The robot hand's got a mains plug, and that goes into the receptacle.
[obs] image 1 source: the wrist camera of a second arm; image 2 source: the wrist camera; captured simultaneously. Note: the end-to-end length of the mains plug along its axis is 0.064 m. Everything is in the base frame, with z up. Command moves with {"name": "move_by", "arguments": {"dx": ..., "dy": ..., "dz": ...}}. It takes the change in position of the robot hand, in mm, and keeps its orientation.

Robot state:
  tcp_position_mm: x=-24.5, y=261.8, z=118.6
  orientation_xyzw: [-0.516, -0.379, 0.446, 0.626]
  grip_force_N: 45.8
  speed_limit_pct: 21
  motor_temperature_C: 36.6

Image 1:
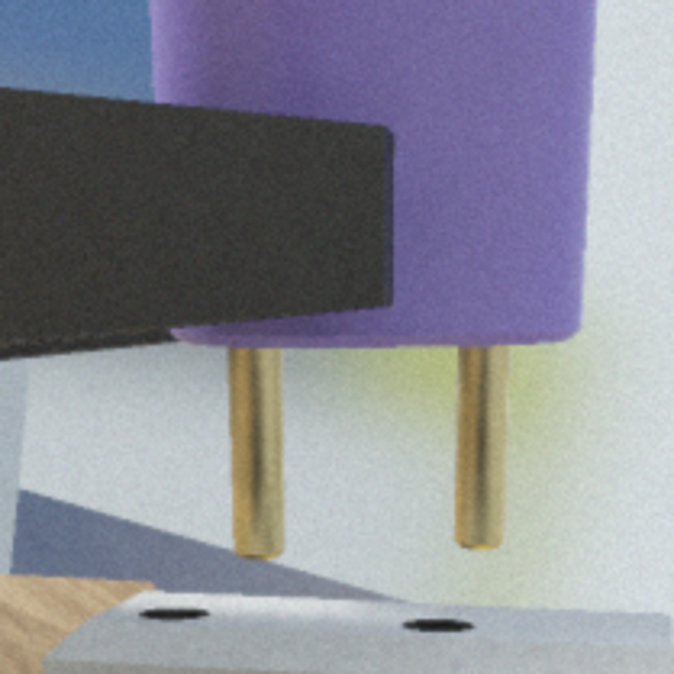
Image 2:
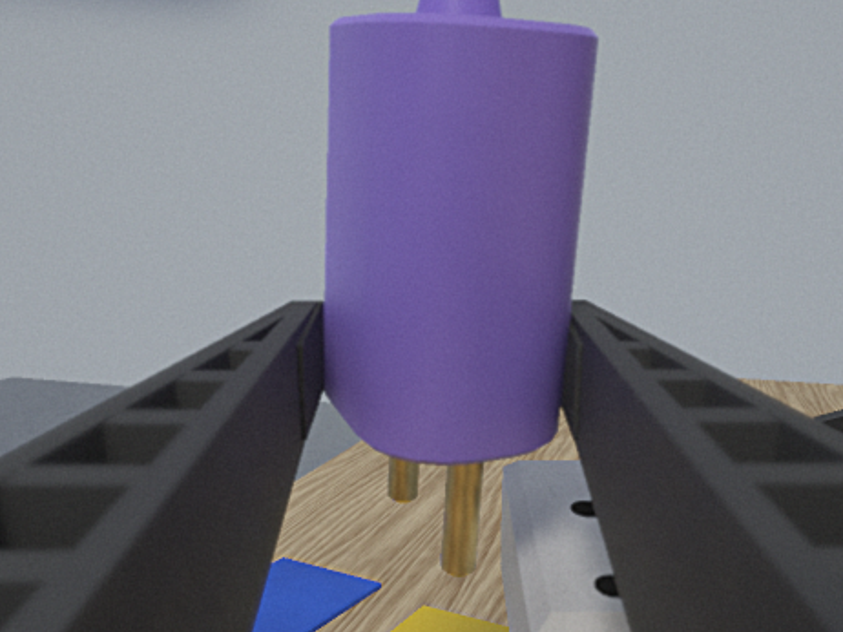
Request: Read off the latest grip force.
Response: 45.8 N
